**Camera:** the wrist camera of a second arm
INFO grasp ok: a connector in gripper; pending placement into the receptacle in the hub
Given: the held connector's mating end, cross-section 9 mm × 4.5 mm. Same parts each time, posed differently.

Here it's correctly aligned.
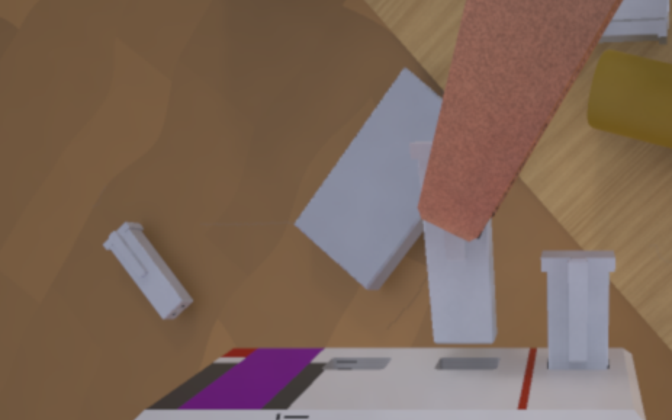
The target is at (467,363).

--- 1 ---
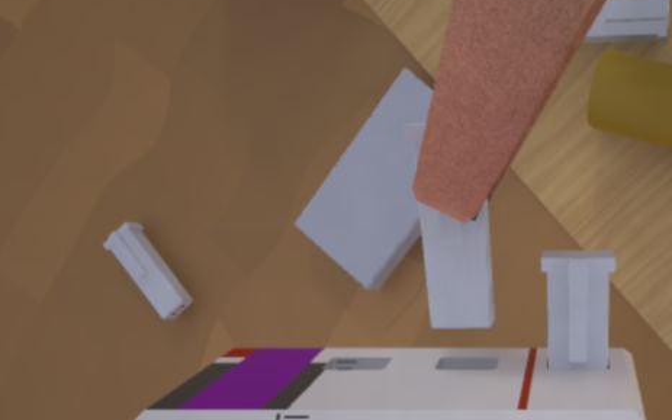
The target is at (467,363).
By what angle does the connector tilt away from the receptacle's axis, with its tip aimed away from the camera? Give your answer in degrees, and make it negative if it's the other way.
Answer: 0
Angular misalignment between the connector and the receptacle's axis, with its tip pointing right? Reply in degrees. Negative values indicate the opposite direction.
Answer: 1
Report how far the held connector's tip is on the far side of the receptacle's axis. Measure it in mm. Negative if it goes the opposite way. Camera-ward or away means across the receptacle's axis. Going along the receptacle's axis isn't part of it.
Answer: 0.0
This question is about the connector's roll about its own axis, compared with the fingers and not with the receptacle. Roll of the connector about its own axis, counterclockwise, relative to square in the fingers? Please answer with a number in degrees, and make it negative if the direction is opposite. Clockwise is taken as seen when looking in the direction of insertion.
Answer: 0

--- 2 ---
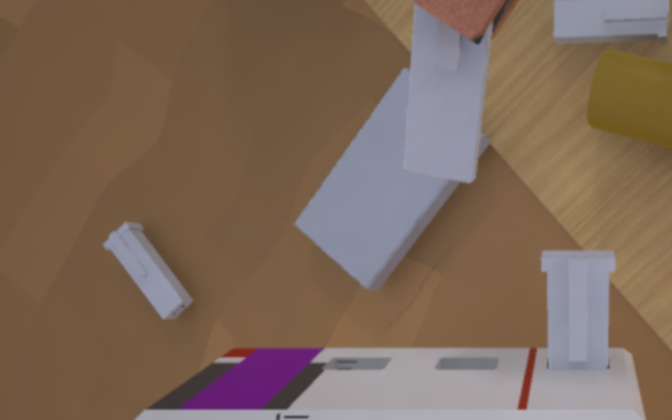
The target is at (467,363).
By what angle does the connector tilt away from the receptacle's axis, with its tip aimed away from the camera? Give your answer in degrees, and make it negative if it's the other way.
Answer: 2
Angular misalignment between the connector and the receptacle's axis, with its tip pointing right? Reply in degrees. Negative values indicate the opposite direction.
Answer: -10
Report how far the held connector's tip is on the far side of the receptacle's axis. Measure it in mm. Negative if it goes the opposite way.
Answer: -3.4

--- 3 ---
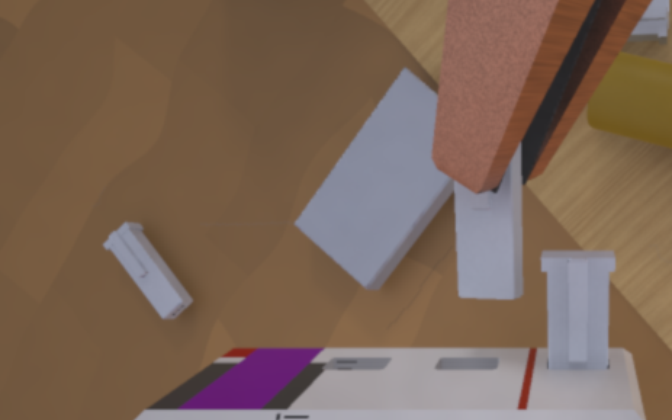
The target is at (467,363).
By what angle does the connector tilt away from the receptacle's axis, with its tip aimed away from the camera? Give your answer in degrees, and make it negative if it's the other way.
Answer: -9
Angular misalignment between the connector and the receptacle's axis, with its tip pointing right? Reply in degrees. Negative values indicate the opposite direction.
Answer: -2
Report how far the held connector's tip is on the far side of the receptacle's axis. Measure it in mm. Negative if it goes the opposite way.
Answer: 1.6
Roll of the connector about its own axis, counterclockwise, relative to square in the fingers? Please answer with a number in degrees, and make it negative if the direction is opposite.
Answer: 10

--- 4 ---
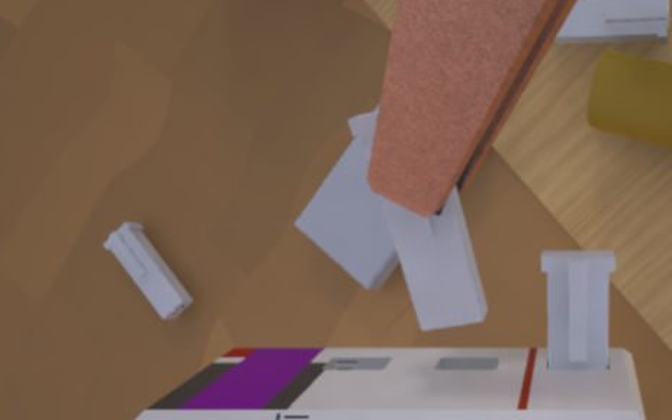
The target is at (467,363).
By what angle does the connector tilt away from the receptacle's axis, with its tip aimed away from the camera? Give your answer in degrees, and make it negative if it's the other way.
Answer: 3
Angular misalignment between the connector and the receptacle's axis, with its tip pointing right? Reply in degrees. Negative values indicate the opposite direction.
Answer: 11
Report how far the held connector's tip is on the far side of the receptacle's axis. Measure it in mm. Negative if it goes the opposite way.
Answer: -5.5
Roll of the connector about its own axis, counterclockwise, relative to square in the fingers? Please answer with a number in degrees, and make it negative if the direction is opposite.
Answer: -1

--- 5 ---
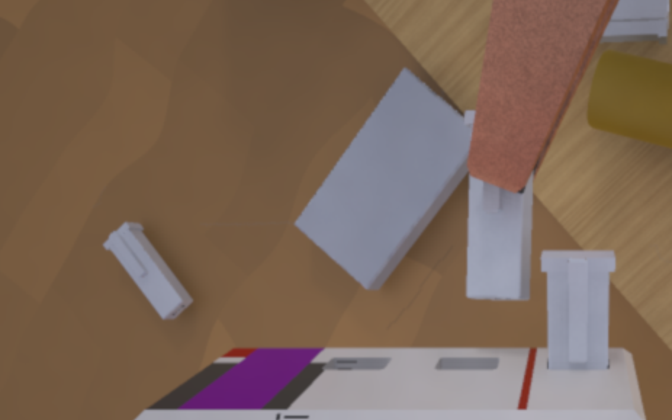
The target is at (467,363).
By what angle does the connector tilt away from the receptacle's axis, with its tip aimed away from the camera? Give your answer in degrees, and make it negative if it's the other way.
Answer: -19
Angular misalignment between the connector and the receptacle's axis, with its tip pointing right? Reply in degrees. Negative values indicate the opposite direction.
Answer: -5
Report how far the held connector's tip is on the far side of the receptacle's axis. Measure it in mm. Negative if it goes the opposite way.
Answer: 3.6
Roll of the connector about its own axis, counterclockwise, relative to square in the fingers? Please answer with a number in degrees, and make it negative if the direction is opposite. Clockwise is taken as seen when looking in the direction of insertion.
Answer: -17

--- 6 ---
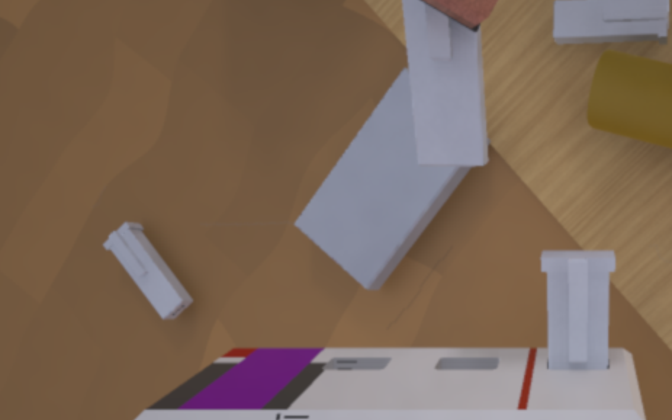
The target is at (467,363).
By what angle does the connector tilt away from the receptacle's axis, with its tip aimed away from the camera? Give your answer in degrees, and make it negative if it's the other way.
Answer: 0
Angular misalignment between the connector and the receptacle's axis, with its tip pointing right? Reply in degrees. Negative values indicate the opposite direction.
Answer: 0
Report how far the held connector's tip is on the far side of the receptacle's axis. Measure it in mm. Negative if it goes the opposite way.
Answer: 0.0

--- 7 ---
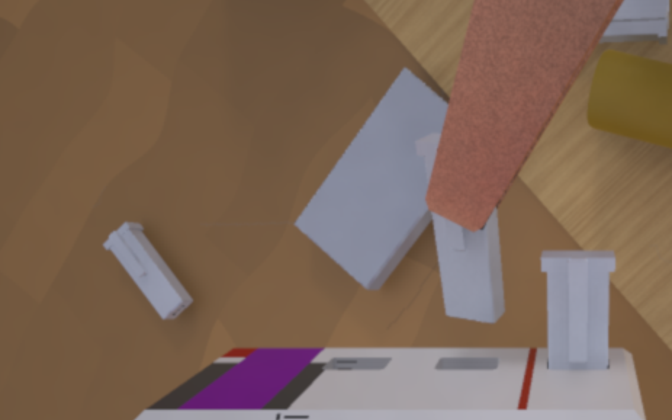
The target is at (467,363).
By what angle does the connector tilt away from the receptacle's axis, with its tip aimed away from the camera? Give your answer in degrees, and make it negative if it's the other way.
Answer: 11
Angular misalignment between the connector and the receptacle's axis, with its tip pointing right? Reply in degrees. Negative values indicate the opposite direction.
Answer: 2
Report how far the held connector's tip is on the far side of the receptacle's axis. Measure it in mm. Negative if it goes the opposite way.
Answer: 10.3
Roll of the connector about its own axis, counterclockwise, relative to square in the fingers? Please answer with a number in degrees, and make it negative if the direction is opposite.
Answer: -19
